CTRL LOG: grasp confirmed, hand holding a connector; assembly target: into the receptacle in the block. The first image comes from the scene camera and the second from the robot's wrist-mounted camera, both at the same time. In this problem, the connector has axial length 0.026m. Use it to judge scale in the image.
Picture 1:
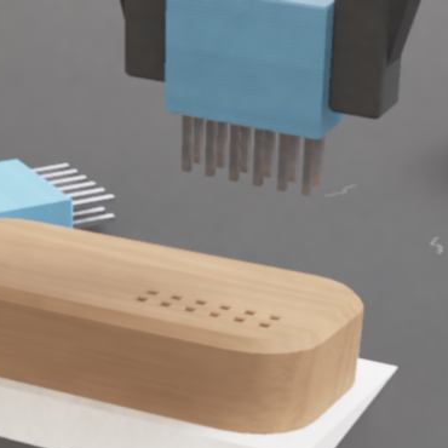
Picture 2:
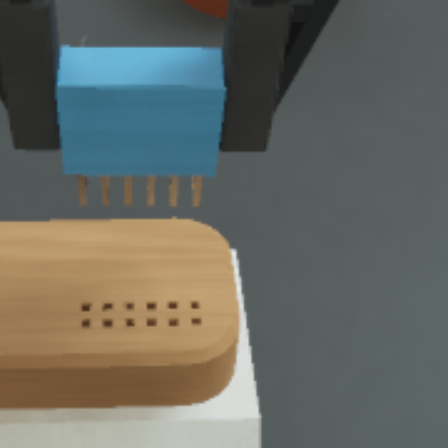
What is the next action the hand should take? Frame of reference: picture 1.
Swing the connector's tail end 2 deg right and 8 deg to the far side, pivoting on its leading end. Move the connector 4.5 mm left and 10.5 mm to the near side. Then guide it straight in.
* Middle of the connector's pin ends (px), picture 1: (251,178)
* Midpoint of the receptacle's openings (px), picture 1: (206,308)
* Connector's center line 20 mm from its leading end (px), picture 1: (256,33)
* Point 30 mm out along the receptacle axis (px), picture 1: (223,80)
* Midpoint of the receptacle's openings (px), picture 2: (140,313)
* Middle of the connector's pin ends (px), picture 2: (139,194)
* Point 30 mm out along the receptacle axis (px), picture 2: (138,166)
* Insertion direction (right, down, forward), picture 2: [0.01, 0.71, 0.70]
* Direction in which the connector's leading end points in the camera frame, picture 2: [0.00, 0.60, 0.80]
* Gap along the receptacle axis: 15.3 mm
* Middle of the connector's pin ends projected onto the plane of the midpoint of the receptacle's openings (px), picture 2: (140,263)
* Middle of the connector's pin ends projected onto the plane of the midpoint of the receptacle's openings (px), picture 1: (242,286)
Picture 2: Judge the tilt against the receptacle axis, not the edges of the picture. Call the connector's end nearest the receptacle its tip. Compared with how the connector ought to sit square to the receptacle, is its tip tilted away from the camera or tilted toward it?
Away from the camera
